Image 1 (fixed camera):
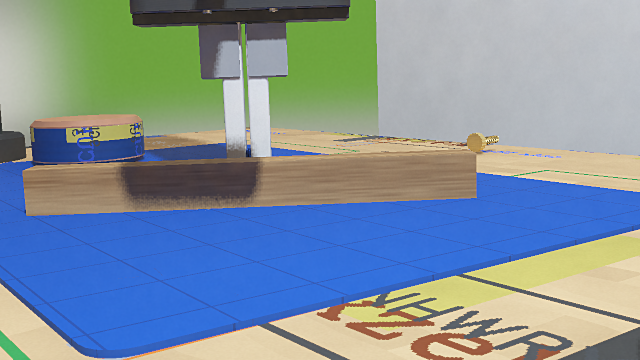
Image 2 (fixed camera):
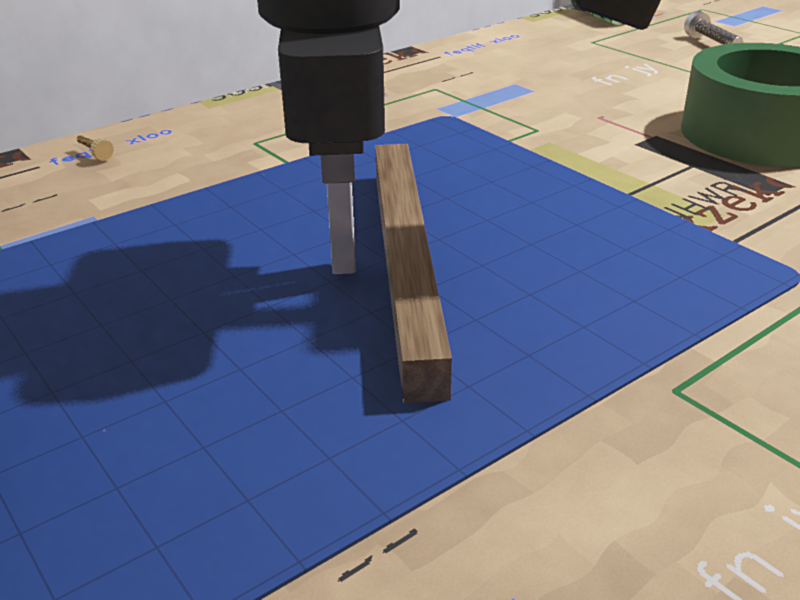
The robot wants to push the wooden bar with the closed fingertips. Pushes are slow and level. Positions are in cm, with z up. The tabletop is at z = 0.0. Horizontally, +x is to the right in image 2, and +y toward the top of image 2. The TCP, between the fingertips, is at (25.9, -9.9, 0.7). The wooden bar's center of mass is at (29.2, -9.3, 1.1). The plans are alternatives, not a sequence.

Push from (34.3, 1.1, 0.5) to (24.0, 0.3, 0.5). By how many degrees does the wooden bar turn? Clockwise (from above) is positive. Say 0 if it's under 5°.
-24

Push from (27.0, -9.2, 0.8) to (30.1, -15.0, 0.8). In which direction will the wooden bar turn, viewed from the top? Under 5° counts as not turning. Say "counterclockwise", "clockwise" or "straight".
counterclockwise

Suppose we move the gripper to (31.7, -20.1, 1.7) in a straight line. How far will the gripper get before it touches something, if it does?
About 4.0 cm
